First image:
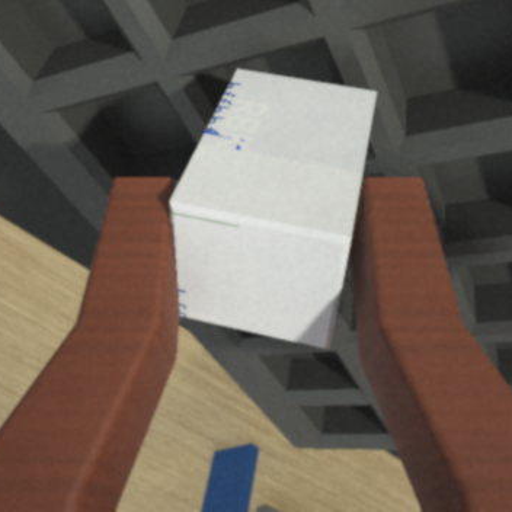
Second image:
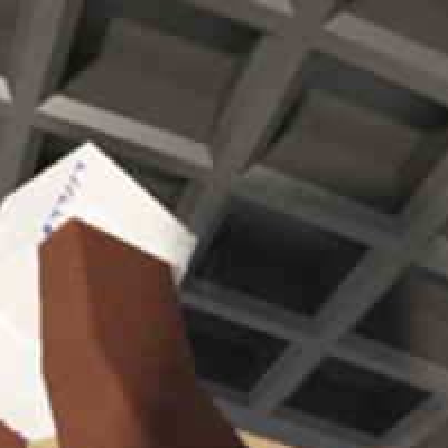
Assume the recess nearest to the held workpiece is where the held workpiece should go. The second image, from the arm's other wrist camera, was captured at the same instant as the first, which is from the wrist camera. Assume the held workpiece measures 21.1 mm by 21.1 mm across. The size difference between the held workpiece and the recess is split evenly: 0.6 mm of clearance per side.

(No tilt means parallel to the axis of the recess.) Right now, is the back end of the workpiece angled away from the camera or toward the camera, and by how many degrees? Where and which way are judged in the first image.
Toward the camera, 6 degrees
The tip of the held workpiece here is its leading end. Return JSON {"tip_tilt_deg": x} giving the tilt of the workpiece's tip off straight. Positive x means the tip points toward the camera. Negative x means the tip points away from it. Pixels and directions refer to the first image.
{"tip_tilt_deg": -6}
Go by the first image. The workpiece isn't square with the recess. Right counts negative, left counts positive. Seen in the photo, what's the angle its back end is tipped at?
4°
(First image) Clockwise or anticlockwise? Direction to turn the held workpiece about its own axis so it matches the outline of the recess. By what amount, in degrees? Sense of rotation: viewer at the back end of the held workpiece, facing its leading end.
Anticlockwise, 26°
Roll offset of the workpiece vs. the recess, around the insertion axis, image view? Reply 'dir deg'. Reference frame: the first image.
cw 26
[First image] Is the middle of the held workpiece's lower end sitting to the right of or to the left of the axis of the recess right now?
Right
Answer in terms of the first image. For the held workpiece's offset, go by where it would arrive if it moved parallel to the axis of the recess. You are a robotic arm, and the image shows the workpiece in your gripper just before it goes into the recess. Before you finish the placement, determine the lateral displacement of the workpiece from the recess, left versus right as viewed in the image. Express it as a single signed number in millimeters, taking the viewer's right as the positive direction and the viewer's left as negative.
+4.2 mm
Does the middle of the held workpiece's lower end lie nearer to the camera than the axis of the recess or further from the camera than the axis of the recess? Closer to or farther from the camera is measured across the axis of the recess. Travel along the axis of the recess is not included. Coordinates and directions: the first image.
Nearer
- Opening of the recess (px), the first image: (278, 118)
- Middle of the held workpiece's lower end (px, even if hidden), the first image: (300, 134)
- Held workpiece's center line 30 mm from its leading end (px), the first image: (256, 273)
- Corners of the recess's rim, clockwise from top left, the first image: (190, 83), (316, 50), (362, 152), (247, 173)
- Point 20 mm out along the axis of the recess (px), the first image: (256, 208)
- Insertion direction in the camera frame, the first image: [0.18, -0.71, 0.68]
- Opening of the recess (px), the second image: (97, 208)
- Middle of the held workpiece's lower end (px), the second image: (99, 215)
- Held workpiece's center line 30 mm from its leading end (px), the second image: (19, 377)
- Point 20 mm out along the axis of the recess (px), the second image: (66, 313)
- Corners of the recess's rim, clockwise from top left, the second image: (42, 138), (188, 188), (146, 270), (16, 227)
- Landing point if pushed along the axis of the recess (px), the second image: (106, 190)
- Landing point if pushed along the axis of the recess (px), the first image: (304, 114)
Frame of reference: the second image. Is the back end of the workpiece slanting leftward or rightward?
It slants leftward.
